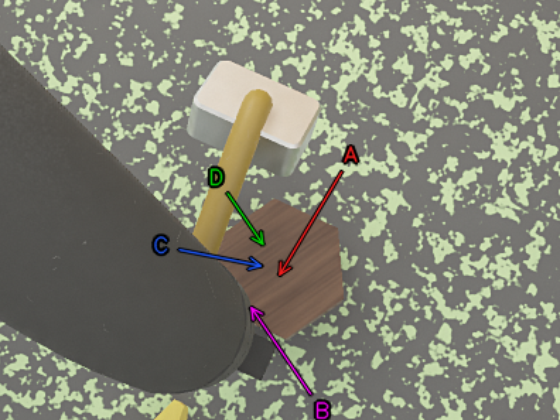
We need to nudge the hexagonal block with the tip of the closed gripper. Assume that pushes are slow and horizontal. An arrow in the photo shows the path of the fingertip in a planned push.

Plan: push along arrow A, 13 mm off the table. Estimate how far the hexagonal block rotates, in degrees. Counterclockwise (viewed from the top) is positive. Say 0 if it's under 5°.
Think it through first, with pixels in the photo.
The push goes from (341, 171) to (279, 274).
In the photo, it goes mostly down.
The center of mass is at (280, 271).
The push's line passes through the center of mass.
Pushing down, through the center of mass, slides it with almost no turn.
Answer: 0
